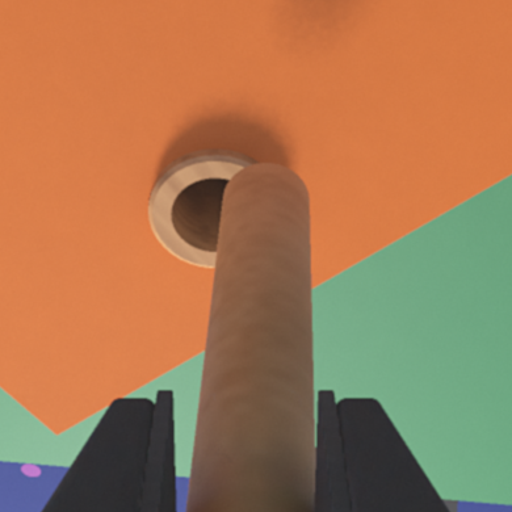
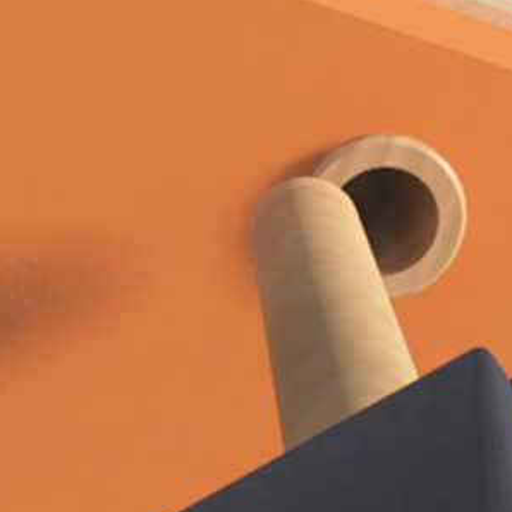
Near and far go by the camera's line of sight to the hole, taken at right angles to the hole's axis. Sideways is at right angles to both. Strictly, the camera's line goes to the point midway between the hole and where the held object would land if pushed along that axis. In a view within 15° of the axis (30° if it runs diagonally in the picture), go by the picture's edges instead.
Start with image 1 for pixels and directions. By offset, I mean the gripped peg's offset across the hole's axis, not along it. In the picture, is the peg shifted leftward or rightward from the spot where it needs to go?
It's shifted rightward.

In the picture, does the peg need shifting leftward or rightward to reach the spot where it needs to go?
It needs shifting leftward.

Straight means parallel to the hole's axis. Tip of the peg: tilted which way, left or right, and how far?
2° to the right

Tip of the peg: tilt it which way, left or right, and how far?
2° to the left

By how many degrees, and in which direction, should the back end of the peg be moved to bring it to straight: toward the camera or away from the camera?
4°, away from the camera

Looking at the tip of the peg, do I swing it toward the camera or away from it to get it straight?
Toward

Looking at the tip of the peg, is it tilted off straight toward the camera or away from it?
Away

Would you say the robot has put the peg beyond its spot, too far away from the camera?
No
